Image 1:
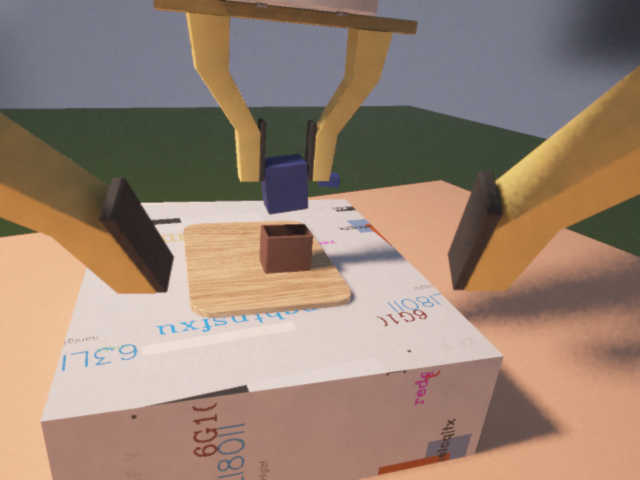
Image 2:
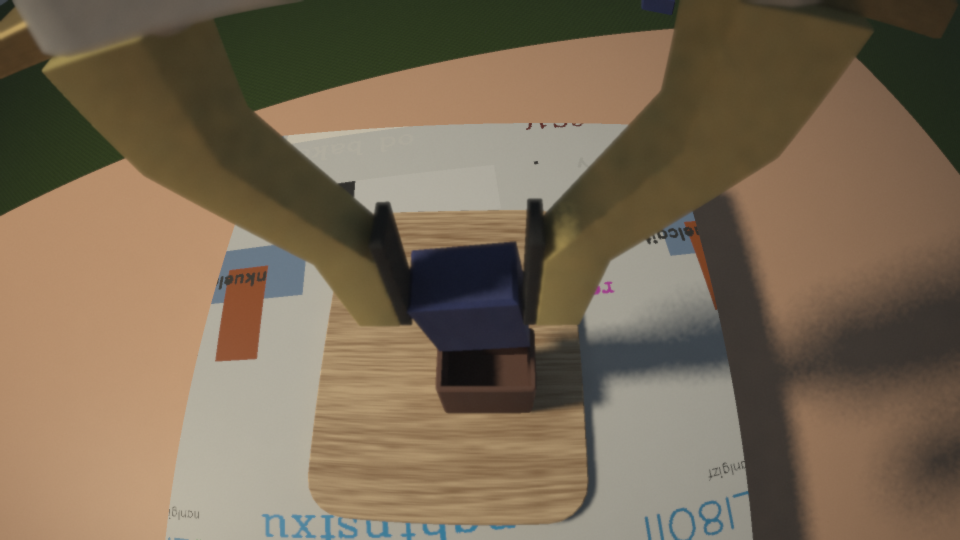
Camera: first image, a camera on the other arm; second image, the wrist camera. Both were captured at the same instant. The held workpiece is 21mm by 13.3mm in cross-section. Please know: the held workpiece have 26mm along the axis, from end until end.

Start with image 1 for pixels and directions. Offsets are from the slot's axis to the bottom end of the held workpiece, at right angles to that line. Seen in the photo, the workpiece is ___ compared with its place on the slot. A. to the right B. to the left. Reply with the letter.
B
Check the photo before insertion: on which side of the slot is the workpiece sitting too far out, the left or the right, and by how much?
The left, 1.2 mm
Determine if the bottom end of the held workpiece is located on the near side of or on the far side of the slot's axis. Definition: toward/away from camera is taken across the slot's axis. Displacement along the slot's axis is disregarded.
Far side
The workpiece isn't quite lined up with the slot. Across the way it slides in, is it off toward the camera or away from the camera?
away
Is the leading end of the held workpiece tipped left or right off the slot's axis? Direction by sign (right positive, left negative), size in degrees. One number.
+6
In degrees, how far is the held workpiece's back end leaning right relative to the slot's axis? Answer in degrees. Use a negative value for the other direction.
-6
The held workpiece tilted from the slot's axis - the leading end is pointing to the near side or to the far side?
Far side
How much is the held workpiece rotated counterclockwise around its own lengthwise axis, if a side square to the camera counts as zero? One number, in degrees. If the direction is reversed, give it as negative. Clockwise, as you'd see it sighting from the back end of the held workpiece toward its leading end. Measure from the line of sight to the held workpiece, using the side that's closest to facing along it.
+12
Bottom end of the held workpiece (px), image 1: (285, 207)
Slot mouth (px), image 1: (286, 230)
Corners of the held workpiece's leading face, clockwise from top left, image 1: (265, 205), (300, 200), (306, 209), (270, 214)
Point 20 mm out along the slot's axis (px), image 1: (288, 194)
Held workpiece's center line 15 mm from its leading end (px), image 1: (284, 180)
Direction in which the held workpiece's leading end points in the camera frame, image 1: [0.02, 0.86, 0.51]
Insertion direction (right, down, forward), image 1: [-0.08, 0.91, 0.40]
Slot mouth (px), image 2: (485, 358)
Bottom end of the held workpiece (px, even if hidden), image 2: (484, 323)
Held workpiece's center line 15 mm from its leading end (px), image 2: (472, 298)
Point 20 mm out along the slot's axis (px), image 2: (483, 324)
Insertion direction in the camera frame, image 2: [0.04, 0.52, 0.85]
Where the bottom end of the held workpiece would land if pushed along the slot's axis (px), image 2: (486, 342)
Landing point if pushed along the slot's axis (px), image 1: (284, 226)
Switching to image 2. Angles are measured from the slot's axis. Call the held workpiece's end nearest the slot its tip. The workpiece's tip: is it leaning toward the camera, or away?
away
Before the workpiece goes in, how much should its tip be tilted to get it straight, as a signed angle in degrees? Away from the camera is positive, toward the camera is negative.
-4°
